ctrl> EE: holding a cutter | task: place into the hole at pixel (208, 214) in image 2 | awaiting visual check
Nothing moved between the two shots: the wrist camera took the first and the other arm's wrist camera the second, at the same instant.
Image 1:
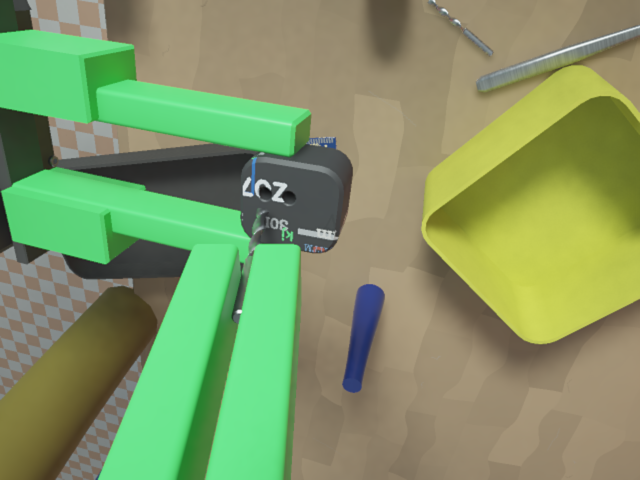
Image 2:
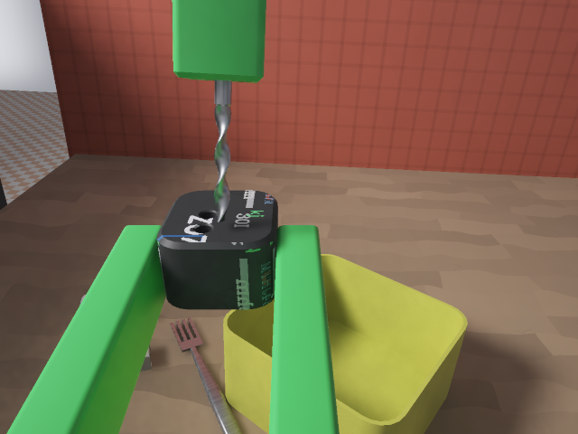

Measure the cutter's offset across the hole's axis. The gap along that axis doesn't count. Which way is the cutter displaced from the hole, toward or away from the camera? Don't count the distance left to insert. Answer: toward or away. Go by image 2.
toward
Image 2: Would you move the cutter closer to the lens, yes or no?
No
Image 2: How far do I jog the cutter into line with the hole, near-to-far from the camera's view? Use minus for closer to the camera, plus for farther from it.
+8.4 mm
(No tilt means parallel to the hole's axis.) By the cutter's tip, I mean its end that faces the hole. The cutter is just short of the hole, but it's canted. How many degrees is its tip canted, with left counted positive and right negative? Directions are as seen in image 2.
+5°
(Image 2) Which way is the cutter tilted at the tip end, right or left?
Left
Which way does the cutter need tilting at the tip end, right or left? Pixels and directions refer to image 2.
Right
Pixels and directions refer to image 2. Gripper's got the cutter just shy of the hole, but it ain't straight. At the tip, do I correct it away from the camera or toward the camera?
Away
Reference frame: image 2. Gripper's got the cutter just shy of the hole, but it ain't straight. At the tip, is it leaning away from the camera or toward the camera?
Toward
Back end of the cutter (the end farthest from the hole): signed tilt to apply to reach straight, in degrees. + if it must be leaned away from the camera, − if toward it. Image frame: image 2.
-11°
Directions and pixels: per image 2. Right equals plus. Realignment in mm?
-3.5 mm
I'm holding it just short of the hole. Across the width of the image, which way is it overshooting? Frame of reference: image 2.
To the right.
